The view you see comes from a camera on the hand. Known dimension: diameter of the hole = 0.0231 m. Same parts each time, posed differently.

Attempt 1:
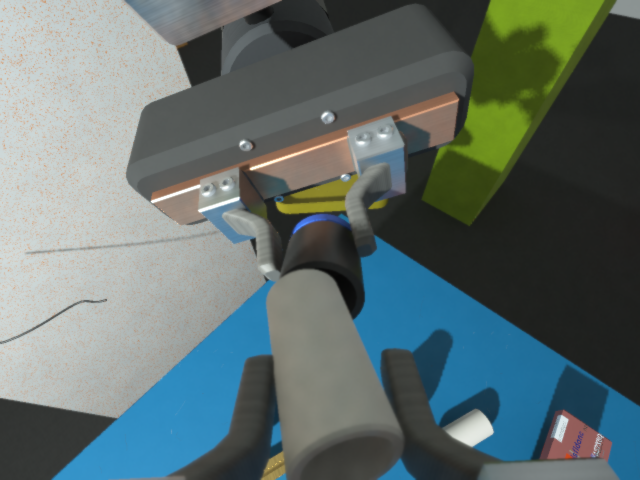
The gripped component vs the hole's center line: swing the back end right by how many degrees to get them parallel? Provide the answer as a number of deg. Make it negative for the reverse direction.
-15.8
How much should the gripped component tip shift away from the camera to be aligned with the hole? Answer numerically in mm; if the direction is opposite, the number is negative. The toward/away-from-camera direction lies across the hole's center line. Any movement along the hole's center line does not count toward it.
1.4
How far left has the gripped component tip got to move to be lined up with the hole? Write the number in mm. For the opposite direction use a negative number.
-5.1

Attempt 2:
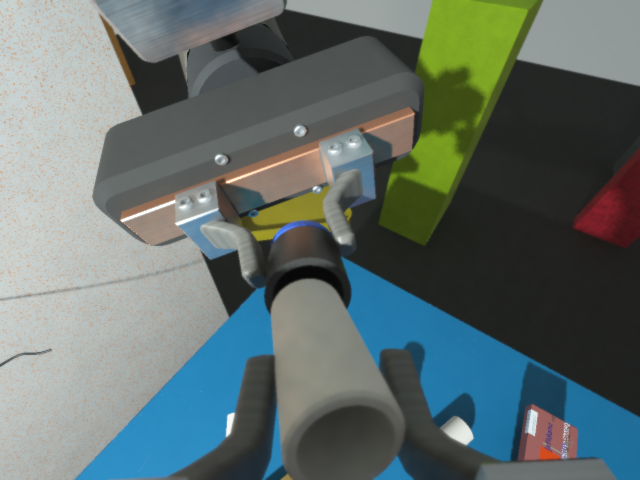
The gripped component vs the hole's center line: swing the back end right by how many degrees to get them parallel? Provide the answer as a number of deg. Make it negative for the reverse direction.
-6.0
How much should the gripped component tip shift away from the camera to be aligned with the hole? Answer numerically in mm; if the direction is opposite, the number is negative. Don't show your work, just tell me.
-2.5
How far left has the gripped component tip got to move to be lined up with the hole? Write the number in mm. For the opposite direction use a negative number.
-1.0
